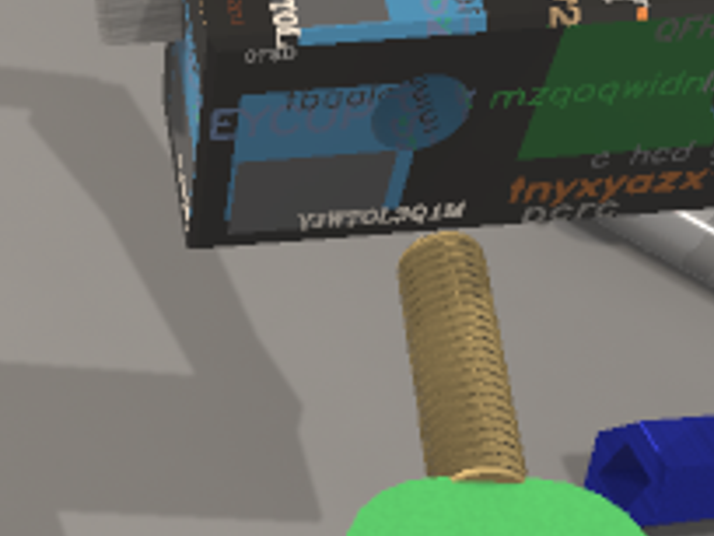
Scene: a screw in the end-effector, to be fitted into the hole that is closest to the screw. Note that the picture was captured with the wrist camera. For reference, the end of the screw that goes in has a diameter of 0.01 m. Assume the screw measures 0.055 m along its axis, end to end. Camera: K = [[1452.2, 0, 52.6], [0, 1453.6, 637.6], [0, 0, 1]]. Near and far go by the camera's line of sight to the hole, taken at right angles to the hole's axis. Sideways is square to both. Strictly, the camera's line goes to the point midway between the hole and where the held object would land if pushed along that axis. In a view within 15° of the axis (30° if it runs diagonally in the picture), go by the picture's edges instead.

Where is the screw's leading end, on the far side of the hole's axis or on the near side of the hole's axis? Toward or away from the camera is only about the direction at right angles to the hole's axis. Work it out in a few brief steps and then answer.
Leading end at (439, 261), hole at (420, 113)
Gap along the axis ≈ 12.8 mm
Pushed straight in, it lands at (418, 177)
Its miss has a component of 59.6 px to the far side
Scale that way ≈ 5.89 px/mm
Offset = 59.6 / 5.89 = 10.1 mm
Answer: Far side
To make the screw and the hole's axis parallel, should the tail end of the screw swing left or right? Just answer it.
Right
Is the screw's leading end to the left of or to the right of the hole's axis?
Left
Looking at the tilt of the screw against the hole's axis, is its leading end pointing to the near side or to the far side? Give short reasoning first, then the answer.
If it were straight, the screw would be seen about 53° from end-on
It's seen about 44° from end-on
Its tail end leans 53 - 44 = 9° to the near side, so its leading end points to the far side
Answer: Far side
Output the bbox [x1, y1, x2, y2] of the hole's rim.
[370, 75, 469, 150]
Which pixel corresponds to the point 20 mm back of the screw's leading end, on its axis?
(462, 393)
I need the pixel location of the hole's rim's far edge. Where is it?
(428, 146)
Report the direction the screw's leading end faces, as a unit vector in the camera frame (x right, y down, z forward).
[0.02, -0.84, 0.54]
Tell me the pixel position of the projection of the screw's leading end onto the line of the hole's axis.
(442, 201)
